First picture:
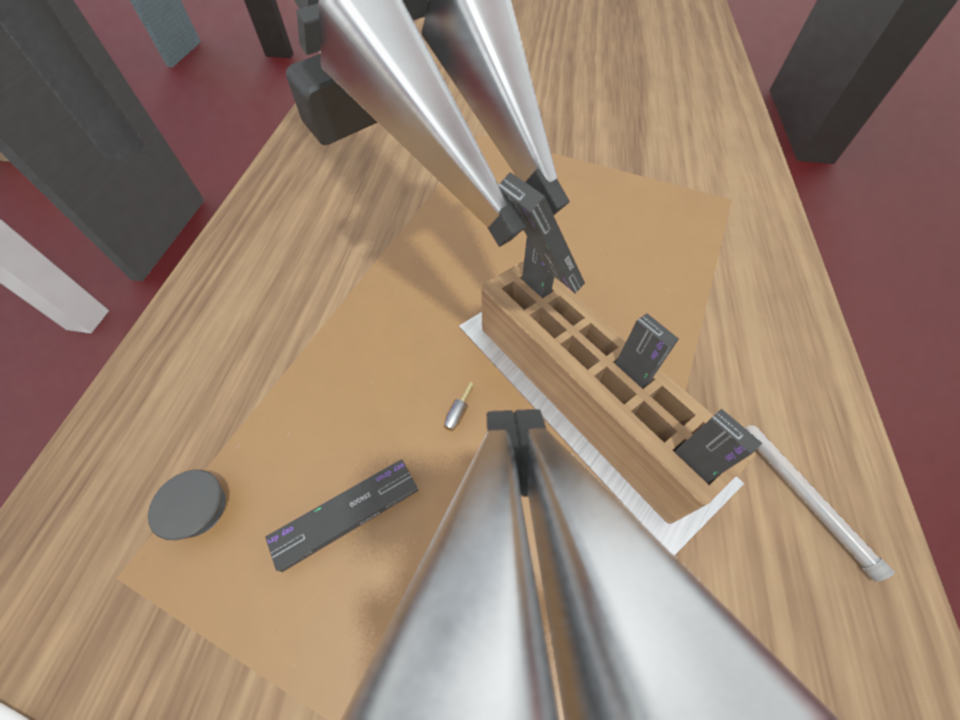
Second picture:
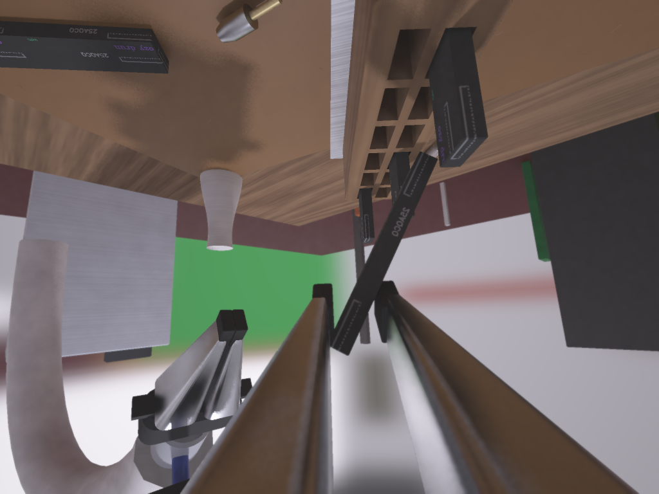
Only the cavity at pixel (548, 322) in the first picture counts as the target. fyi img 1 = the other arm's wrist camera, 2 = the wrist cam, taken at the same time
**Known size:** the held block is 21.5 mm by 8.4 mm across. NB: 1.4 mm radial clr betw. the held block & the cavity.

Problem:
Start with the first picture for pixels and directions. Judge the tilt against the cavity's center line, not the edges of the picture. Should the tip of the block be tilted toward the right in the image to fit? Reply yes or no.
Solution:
no
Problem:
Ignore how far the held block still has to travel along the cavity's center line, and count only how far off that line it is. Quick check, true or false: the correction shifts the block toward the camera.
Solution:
True
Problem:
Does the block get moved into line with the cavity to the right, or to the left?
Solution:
left
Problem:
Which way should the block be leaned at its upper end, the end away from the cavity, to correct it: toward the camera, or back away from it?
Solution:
Back away from it
